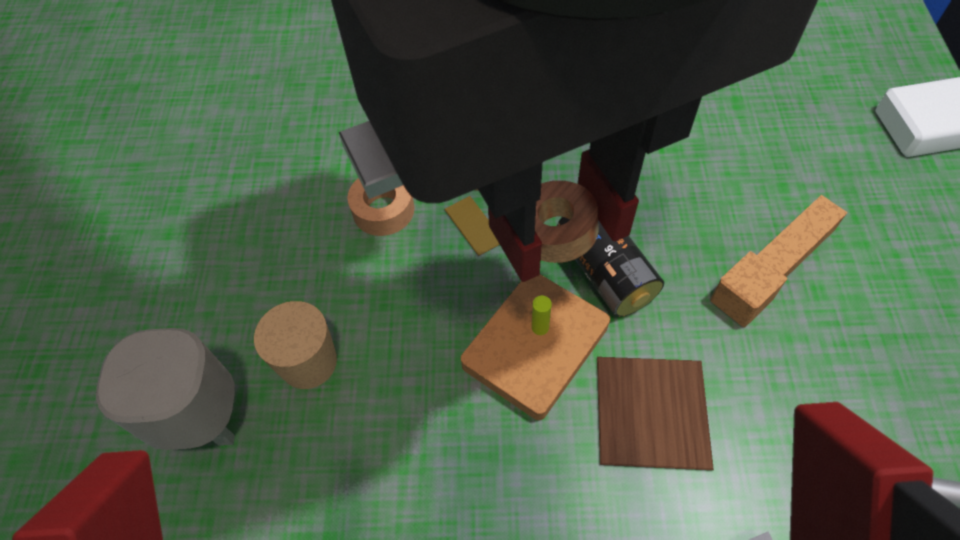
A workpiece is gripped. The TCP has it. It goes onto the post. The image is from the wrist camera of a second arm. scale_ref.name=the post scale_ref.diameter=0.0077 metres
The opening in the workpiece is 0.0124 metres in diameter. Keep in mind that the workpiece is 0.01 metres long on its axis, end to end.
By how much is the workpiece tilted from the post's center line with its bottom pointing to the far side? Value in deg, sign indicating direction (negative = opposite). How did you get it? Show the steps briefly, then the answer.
Bottom at (558, 230)
10 mm back along its center line: (555, 212)
If it were straight, that would be at (559, 213)
The difference has a component of 1.2 px to the far side
At about 2.41 px/mm, that's 1.2 / 2.41 = 0.5 mm
Its back end leans asin(0.5 / 10) = 3° that way, so its bottom points to the near side
So: -3
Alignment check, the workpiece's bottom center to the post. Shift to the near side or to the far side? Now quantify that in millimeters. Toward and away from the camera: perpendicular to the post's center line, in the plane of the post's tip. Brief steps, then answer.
Bottom at (558, 230), post at (542, 303)
Gap along the axis ≈ 50.4 mm
Pushed straight on, it lands at (551, 299)
Its miss has a component of 5.0 px to the far side
Scale that way ≈ 2.14 px/mm
Offset = 5.0 / 2.14 = 2.3 mm
So: Near side, 2.3 mm
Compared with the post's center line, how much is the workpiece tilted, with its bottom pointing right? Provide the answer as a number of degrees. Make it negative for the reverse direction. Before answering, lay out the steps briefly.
Bottom at (558, 230)
10 mm back along its center line: (555, 212)
If it were straight, that would be at (559, 213)
The difference has a component of 4.0 px left
At about 2.98 px/mm, that's 4.0 / 2.98 = 1.3 mm
Its back end leans asin(1.3 / 10) = 7° that way, so its bottom points right
So: 7
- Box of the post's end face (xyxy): [532, 295, 551, 312]
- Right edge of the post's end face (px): (551, 304)
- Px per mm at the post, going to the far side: 2.1
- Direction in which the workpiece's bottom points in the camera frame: [0.17, 0.56, 0.81]
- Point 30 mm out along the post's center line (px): (545, 265)
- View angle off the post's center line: 28 deg
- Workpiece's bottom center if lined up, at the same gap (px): (547, 235)
